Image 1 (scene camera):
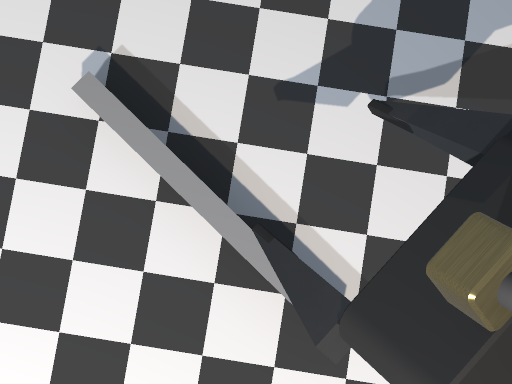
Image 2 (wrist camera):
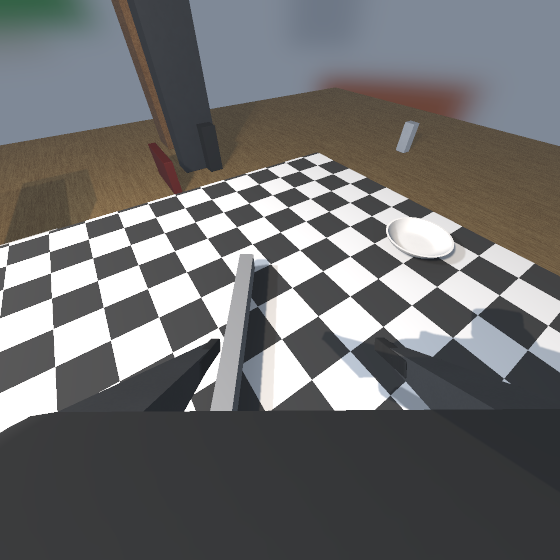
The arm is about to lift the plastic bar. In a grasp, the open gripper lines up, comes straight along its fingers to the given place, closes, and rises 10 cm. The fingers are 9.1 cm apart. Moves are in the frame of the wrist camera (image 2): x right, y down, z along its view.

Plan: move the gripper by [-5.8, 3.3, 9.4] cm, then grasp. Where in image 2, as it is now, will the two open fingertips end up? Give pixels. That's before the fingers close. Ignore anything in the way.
[185, 351] and [277, 351]

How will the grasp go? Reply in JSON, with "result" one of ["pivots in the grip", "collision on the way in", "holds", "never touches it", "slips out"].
{"result": "holds"}

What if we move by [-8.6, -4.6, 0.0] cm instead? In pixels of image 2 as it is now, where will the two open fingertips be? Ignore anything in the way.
[75, 267] and [229, 266]

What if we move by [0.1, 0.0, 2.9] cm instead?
[232, 333] and [360, 332]

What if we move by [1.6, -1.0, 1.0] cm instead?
[249, 325] and [393, 324]

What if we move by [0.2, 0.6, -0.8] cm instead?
[220, 359] and [383, 357]

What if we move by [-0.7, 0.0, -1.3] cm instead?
[202, 351] and [371, 350]

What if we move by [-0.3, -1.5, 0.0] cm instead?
[215, 319] and [369, 318]

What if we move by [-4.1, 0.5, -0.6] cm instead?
[145, 356] and [306, 355]

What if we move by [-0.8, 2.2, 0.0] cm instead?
[206, 382] and [360, 381]
